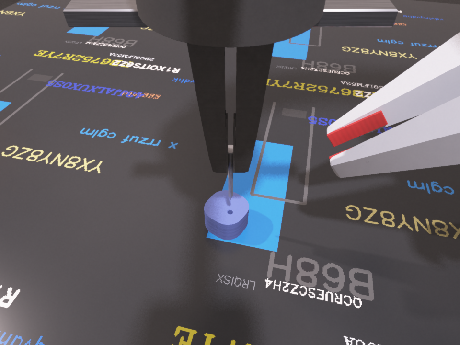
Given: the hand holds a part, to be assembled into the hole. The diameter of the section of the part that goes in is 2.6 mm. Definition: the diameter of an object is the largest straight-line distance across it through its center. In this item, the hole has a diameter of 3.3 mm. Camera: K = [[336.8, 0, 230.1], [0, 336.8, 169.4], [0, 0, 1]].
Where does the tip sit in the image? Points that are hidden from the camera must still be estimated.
(230, 199)
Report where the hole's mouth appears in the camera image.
(230, 211)
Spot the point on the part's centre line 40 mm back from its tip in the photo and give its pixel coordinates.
(230, 150)
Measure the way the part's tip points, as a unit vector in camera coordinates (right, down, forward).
[0.00, 0.67, 0.74]
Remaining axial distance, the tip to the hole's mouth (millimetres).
11.2 mm
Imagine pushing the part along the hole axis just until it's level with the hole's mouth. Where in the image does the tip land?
(230, 211)
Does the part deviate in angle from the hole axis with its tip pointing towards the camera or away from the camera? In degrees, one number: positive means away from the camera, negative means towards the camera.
4
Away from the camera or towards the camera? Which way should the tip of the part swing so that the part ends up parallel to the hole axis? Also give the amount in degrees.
towards, 4 degrees
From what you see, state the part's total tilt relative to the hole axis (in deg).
4 degrees
